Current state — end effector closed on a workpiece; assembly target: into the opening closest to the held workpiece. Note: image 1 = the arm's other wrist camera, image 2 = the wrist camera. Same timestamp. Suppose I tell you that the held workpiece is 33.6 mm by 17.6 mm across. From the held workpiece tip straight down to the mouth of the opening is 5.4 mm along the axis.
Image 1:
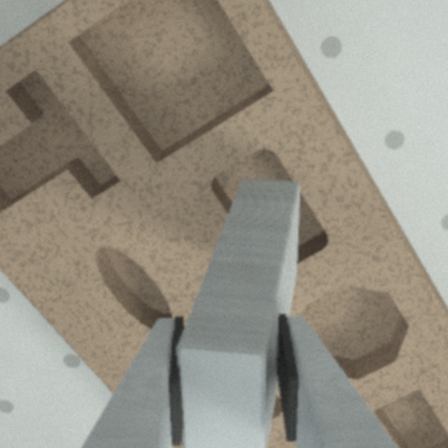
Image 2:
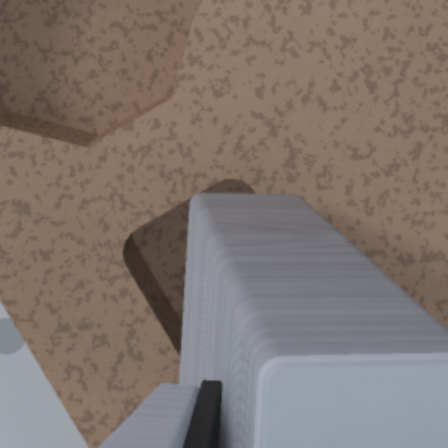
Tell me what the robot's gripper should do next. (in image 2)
Tilt the workpiece's tail end 7° left and 4° away from the camera, pivoting on its leading end. Turn it 33° counterclockwise, as seen from its tail end. Move the workpiece 2.9 mm away from the camera. Then guide it straight in.
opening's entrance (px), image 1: (271, 213)
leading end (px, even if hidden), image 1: (269, 229)
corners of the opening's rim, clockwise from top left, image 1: (205, 181), (269, 143), (333, 243), (272, 277)
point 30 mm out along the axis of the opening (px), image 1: (271, 256)
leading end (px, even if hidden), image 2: (241, 304)
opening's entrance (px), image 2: (238, 311)
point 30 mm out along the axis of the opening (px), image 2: (235, 392)
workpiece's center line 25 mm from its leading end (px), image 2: (264, 356)
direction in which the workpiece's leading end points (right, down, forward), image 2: [-0.22, 0.04, 0.97]
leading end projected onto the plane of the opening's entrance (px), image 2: (242, 293)
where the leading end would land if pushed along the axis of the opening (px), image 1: (269, 221)
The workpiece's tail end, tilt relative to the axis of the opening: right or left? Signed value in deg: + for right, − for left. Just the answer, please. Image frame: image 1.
-7
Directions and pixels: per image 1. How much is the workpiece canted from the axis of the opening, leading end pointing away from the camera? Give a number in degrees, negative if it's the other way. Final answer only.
-4
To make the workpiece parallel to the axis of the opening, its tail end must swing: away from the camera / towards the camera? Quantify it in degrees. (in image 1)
4° towards
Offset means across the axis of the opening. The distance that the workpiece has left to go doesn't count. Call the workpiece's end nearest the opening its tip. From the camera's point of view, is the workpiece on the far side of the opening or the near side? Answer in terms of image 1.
The far side
